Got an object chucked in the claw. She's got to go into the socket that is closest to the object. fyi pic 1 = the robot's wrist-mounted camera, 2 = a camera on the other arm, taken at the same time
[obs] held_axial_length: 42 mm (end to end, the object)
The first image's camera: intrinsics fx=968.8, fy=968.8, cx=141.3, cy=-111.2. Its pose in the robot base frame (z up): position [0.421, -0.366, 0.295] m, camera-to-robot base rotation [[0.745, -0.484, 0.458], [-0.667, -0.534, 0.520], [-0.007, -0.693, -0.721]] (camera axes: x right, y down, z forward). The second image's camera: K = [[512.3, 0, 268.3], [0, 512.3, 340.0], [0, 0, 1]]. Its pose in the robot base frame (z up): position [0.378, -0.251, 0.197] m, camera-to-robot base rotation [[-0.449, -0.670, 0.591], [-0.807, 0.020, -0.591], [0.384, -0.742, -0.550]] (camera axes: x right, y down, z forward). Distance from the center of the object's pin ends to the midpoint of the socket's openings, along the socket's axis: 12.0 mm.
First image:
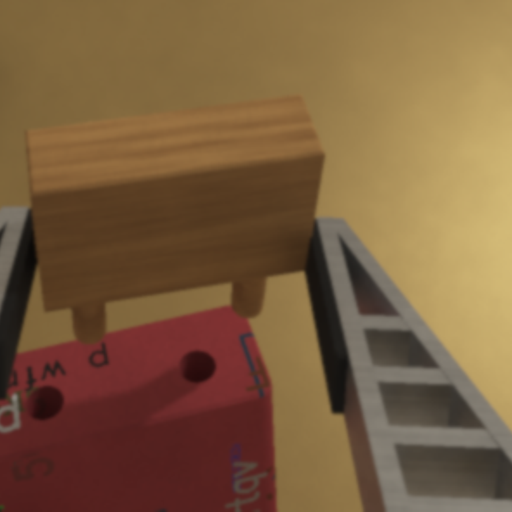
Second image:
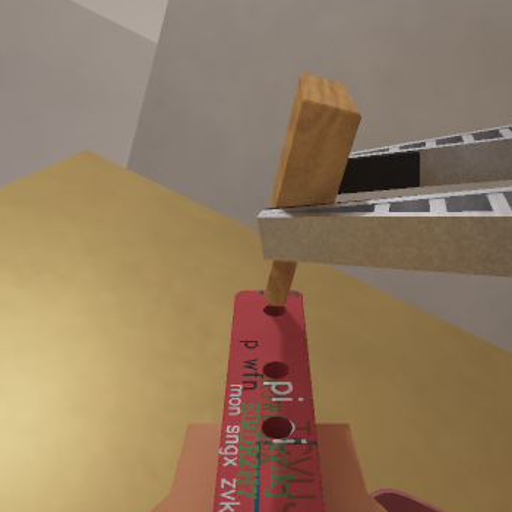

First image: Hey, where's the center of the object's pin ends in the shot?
(169, 317)

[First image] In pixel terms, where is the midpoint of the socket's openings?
(121, 384)

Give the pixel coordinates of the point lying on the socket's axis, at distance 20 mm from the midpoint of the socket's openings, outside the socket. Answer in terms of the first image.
(109, 290)

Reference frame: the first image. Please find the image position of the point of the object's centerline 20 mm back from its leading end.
(170, 242)

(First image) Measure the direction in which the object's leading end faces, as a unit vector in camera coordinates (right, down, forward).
[0.01, 0.80, 0.60]

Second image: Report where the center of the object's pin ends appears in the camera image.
(276, 276)

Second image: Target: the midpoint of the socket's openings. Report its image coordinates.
(275, 337)

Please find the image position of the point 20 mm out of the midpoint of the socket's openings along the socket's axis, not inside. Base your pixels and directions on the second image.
(276, 264)

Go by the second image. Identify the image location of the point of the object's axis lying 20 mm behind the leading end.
(297, 198)

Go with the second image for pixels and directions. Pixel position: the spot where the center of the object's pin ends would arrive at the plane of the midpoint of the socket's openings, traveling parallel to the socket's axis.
(275, 318)

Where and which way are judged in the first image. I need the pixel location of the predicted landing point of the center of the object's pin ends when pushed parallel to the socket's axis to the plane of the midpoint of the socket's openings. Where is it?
(174, 372)

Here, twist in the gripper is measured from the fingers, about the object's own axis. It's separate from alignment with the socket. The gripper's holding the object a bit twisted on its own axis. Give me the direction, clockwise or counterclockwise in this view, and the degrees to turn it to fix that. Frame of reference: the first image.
Clockwise, 12°

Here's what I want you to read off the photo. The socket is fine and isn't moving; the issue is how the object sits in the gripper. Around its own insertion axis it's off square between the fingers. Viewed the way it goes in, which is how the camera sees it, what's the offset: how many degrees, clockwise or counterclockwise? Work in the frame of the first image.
12 degrees counterclockwise

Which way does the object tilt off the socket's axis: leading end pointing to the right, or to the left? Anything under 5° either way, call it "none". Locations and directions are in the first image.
none

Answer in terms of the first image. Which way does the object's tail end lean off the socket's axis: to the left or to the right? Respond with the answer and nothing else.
Right

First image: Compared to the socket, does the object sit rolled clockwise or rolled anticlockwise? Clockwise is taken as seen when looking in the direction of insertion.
Clockwise

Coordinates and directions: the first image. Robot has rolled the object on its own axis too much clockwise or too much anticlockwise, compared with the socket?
clockwise

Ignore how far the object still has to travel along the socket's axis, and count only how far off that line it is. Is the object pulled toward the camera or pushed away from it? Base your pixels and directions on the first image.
pushed

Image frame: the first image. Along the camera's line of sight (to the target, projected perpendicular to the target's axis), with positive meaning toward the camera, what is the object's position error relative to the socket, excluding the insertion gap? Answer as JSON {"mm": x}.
{"mm": -0.8}

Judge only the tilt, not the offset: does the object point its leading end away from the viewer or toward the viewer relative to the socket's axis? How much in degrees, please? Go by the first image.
13° away

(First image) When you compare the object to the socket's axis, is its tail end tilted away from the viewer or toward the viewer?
Toward

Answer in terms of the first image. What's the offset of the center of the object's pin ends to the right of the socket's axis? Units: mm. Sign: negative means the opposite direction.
8.6

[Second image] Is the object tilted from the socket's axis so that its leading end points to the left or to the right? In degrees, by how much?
13° left

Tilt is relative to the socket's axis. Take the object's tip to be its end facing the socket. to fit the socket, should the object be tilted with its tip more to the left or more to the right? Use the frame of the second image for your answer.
right
